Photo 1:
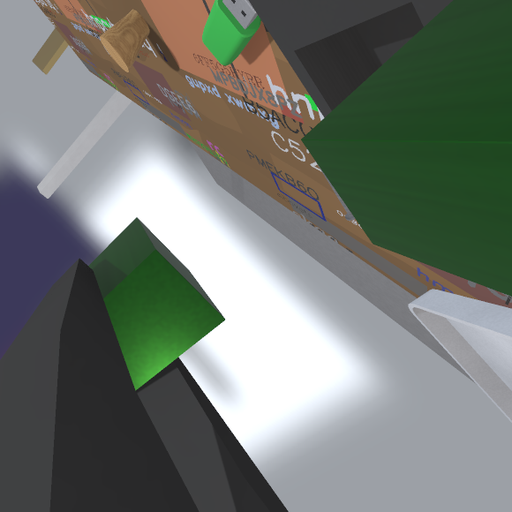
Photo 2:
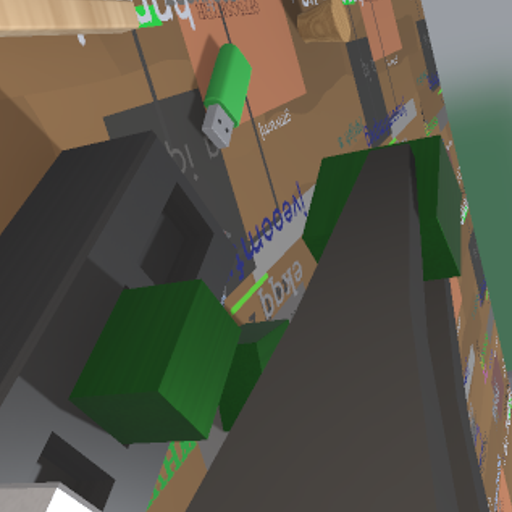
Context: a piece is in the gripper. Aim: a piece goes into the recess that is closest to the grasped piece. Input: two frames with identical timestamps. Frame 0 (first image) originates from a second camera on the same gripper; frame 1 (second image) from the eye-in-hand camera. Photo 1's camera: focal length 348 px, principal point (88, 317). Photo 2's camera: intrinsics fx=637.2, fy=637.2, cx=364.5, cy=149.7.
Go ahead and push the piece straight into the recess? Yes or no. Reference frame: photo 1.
Yes. It's lined up and straight, so slide it straight in.
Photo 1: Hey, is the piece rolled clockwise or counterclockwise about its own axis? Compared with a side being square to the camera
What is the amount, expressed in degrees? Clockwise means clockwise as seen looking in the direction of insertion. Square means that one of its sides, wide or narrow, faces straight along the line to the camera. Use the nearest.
clockwise, 22.7°
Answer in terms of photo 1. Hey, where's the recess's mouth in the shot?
(370, 85)
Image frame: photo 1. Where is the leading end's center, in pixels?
(176, 262)
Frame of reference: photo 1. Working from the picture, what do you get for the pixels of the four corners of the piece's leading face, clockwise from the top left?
(136, 216), (189, 270), (225, 319), (155, 249)
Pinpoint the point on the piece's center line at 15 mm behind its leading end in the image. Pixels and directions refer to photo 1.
(122, 310)
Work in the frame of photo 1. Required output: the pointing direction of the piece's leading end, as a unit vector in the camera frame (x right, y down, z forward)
[0.69, -0.64, -0.34]
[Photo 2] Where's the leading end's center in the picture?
(328, 223)
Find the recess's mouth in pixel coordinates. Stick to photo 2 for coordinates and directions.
(179, 246)
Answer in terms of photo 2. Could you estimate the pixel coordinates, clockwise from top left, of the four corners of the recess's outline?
(177, 181), (214, 233), (181, 315), (136, 262)
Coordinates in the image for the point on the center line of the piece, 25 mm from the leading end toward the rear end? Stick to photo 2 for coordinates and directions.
(432, 206)
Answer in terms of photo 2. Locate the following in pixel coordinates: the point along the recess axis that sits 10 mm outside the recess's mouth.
(213, 241)
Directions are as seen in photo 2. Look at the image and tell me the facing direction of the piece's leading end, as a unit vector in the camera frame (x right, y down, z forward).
[-0.93, 0.19, 0.31]
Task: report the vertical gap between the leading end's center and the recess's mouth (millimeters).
41 mm
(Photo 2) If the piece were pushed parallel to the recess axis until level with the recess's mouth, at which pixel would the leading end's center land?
(178, 247)
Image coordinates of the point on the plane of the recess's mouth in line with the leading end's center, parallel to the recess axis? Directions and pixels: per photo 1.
(371, 85)
